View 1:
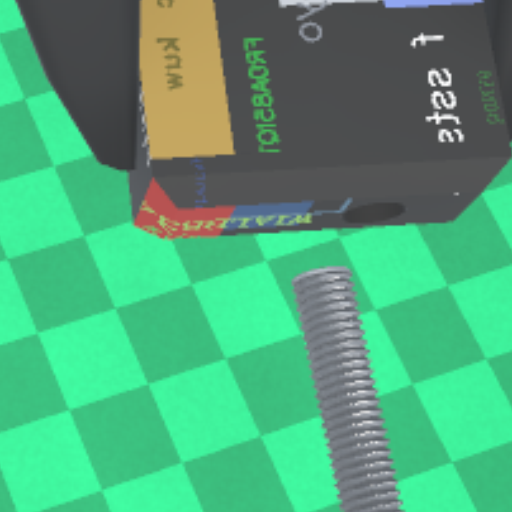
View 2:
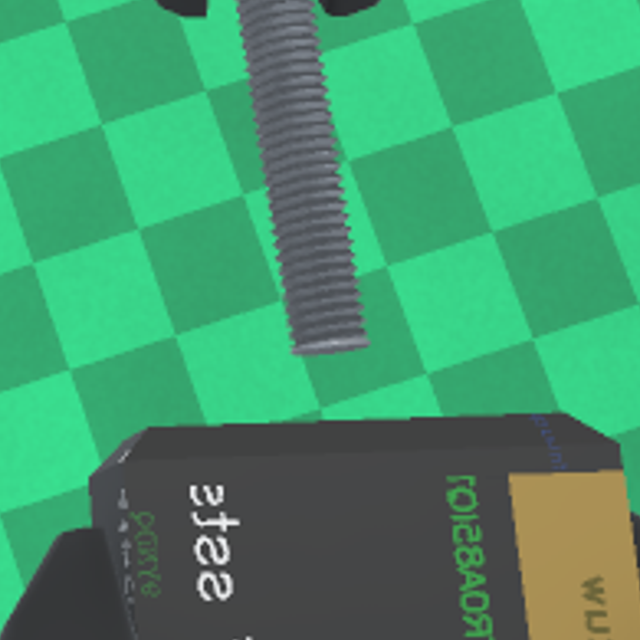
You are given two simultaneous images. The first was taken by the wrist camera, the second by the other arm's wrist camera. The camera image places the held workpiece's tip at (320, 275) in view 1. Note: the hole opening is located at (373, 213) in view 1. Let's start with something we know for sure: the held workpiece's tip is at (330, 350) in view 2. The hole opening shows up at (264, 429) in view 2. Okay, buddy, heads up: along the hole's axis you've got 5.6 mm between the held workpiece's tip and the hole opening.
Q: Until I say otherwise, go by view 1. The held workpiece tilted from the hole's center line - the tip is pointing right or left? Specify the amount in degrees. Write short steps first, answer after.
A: Tip at (320, 275)
20 mm back along its center line: (365, 477)
If it were straight, that would be at (351, 479)
The difference has a component of 13.3 px right
At about 10.99 px/mm, that's 13.3 / 10.99 = 1.2 mm
Its back end leans asin(1.2 / 20) = 3° that way, so its tip points left
Answer: 3° left
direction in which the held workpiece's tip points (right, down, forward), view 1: [-0.13, -0.93, 0.34]
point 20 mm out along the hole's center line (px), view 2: (237, 158)
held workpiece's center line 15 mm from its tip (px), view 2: (298, 151)
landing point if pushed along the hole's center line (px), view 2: (338, 428)
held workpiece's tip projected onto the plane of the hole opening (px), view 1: (312, 220)
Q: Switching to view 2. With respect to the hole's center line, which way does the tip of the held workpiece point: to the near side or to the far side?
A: far side
